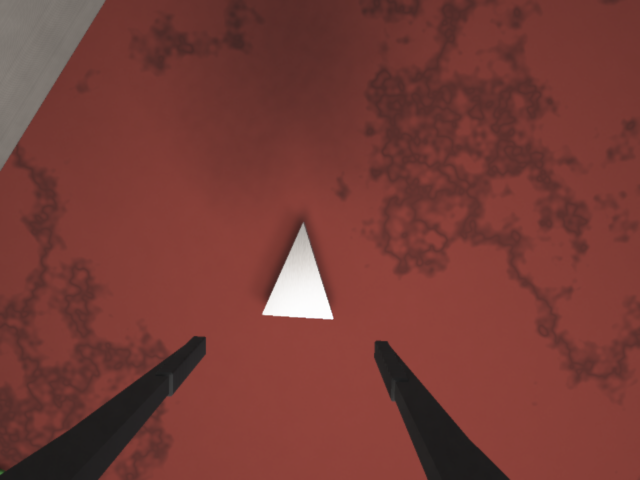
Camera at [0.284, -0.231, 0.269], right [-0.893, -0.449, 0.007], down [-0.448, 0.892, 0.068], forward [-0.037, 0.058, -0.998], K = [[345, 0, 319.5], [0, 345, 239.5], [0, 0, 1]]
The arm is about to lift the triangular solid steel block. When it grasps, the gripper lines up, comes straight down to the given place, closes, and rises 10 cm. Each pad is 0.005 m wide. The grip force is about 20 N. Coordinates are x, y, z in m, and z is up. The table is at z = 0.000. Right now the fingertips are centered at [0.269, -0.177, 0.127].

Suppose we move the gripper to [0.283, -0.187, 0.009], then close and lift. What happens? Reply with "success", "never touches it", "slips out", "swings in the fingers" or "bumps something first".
success

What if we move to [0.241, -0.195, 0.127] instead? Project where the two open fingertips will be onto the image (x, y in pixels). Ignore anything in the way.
[286, 337] and [454, 341]

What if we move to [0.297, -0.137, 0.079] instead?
[158, 353] and [284, 356]

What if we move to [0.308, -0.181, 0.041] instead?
[198, 266] and [305, 269]
